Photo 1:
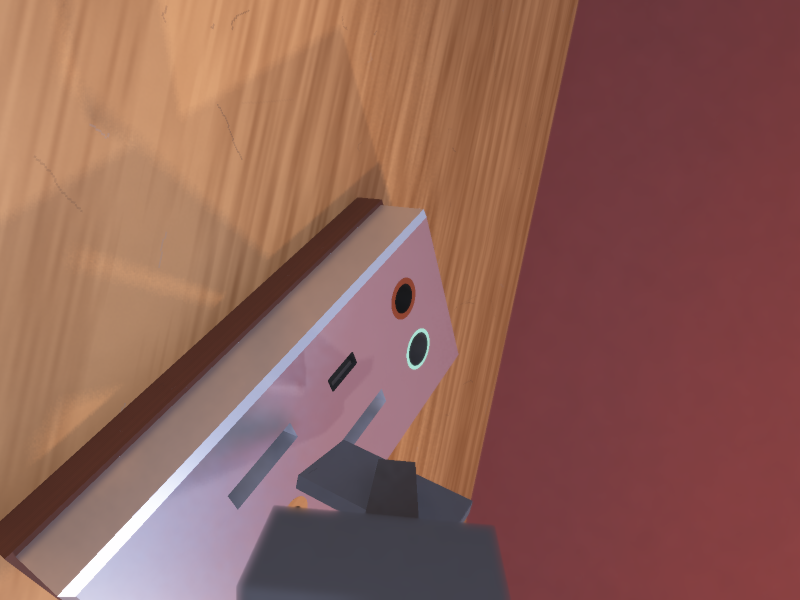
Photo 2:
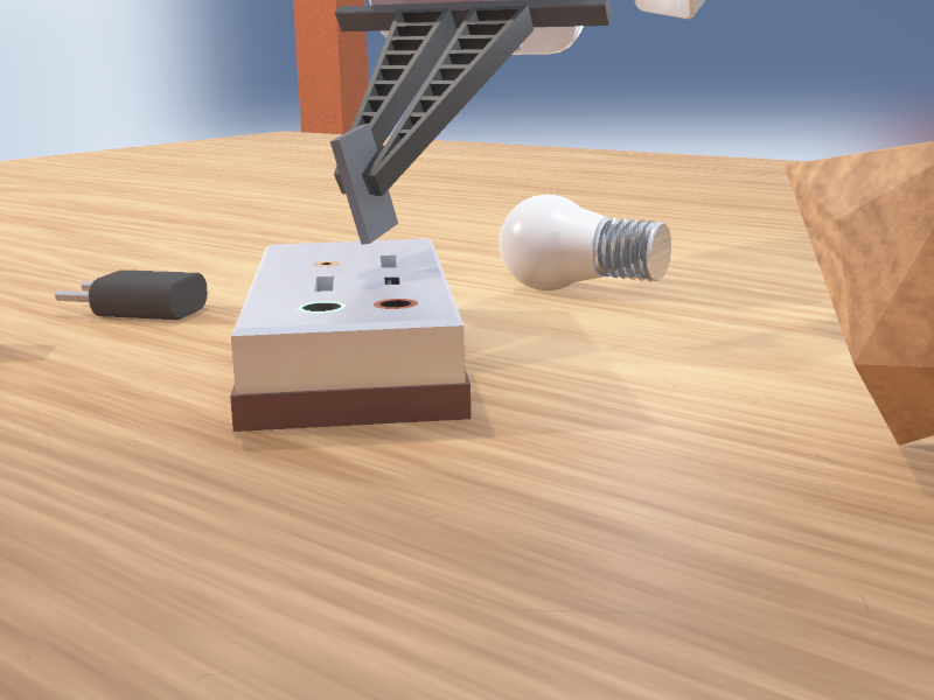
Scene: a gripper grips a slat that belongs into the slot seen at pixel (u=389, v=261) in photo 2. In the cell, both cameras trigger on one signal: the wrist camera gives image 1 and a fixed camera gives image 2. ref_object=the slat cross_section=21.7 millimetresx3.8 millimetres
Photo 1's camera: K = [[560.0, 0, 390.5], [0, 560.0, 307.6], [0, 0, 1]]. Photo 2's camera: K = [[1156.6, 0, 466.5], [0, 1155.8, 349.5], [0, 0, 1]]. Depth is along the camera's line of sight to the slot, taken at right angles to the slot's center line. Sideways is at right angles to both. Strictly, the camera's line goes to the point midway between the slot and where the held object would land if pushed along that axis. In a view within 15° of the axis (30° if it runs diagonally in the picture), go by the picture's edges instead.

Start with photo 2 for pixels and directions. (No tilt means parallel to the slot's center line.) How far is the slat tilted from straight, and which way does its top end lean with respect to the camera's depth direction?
4 degrees, top end toward the camera

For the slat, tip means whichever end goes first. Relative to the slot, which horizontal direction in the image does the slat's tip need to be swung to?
Left

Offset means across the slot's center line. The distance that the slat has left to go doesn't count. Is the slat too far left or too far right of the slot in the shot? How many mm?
Left, 2.7 mm

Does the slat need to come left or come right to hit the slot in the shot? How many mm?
Right, 2.7 mm

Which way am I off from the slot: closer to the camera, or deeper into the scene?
Closer to the camera.

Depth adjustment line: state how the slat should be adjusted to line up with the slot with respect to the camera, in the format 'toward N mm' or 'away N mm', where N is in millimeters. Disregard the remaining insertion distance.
away 8.0 mm

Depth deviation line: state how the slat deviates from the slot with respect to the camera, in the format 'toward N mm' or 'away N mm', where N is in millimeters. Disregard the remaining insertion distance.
toward 8.0 mm
